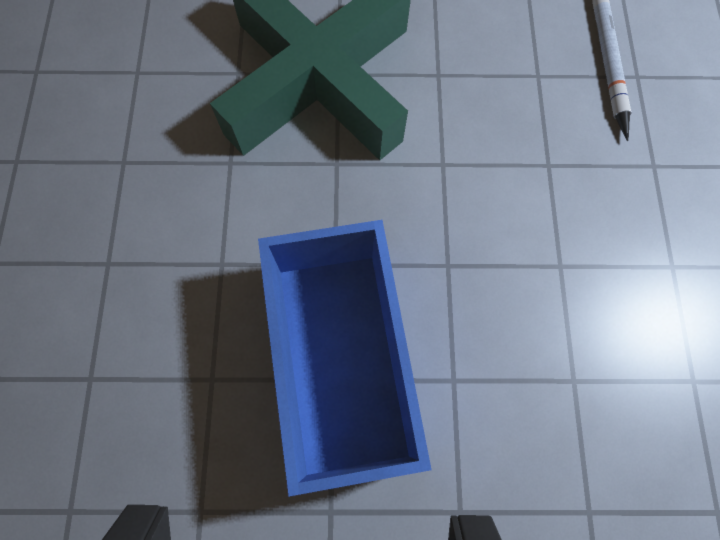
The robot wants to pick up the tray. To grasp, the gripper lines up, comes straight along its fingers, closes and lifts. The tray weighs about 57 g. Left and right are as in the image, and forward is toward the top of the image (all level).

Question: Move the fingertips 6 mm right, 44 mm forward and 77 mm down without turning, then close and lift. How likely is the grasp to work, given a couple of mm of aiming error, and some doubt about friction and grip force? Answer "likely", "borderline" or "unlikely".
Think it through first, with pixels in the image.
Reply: Open fingertips: [262, 376] and [424, 381]
Their height above the table: 36 mm
Way in: clear.
The fingers overlap it by 12 mm from their tips.
Width at the pads: 58 mm
Once gripped, the pads press on it about 10° from head-on.
Weight: about 57 g
Center of mass: [340, 355]
The pads can hold that.
Answer: likely

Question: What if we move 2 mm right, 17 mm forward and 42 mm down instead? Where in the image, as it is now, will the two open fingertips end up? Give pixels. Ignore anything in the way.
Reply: [224, 450] and [427, 456]
